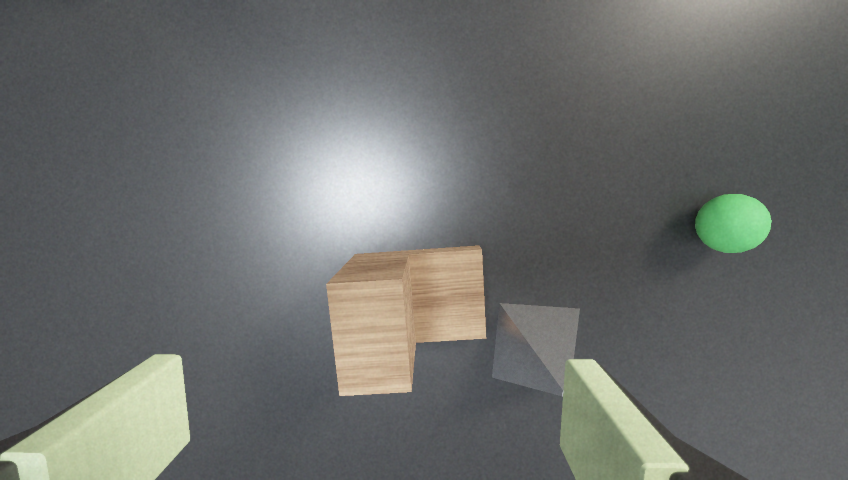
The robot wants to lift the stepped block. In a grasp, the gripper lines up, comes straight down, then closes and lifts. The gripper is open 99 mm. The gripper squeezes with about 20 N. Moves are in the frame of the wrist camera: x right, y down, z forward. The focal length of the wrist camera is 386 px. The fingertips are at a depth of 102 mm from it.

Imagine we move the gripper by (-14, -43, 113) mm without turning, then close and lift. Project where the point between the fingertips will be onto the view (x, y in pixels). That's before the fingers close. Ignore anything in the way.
(374, 238)

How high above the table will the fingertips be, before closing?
23 mm

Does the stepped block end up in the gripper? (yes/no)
no

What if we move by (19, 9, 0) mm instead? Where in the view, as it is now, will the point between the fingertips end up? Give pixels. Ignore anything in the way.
(446, 434)

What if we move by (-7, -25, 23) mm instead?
(360, 295)

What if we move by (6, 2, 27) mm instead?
(401, 373)

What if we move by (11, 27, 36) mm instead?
(416, 434)
